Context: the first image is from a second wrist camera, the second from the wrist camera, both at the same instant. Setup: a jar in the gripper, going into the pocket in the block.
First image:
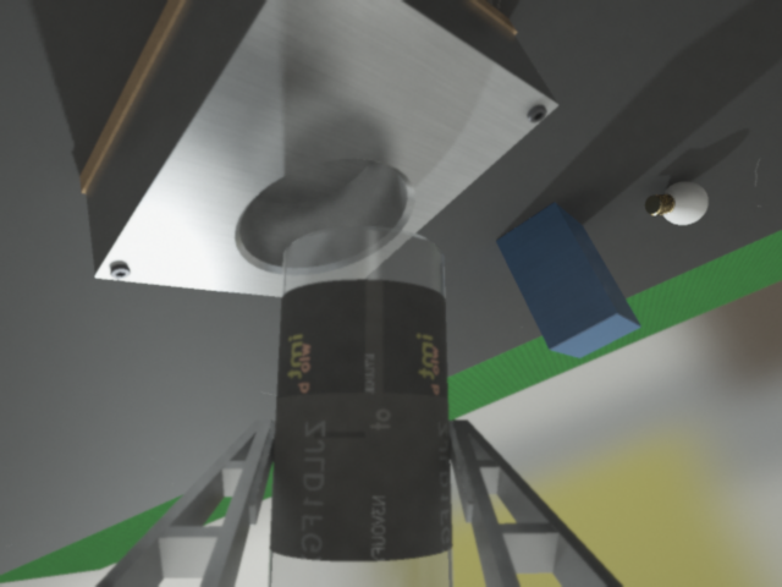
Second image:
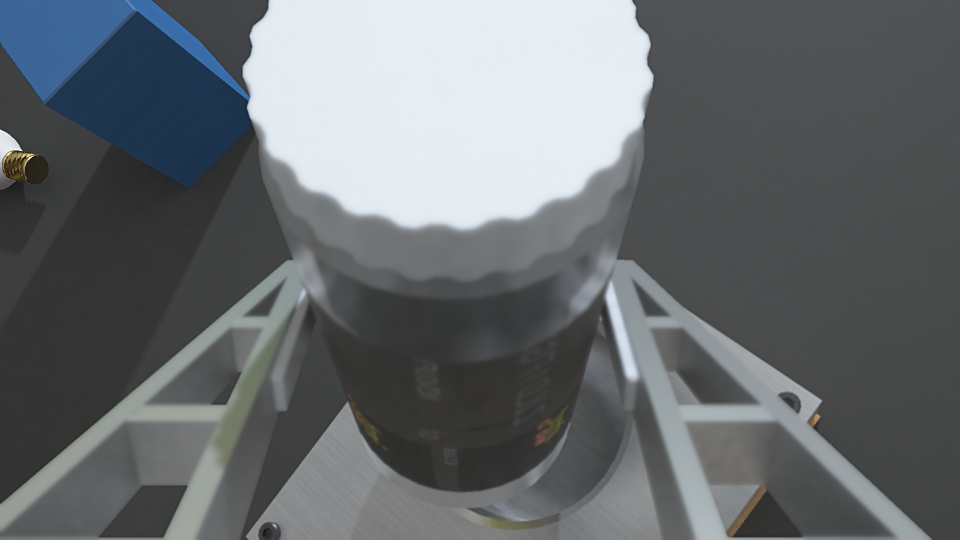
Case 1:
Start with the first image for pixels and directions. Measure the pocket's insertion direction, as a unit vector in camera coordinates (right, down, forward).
[-0.32, -0.85, 0.43]

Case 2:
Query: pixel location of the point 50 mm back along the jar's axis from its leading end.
[362, 410]

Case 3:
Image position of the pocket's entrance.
[328, 224]

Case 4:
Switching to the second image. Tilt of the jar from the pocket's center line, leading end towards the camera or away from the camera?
Away

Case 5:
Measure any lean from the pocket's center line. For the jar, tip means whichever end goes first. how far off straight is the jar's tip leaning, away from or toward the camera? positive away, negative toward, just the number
+11°

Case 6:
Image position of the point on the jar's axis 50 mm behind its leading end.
[460, 313]

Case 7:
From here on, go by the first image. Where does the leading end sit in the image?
[364, 253]

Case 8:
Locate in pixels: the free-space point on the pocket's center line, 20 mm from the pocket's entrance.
[344, 273]

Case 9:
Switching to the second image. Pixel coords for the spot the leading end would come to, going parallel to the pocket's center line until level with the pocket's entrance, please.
[483, 411]

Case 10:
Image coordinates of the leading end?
[464, 403]

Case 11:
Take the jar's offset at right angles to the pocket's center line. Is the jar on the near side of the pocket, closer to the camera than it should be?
No

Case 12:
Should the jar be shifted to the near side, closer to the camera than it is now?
Yes

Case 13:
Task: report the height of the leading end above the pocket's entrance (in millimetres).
15.6 mm

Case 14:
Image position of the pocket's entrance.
[512, 403]

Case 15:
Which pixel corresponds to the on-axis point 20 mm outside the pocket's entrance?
[490, 393]

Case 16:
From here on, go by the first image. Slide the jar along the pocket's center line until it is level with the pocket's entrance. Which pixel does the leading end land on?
[350, 216]

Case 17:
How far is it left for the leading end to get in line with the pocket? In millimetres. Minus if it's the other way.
+8.0

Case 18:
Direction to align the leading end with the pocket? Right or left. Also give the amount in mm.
Left, 8.0 mm
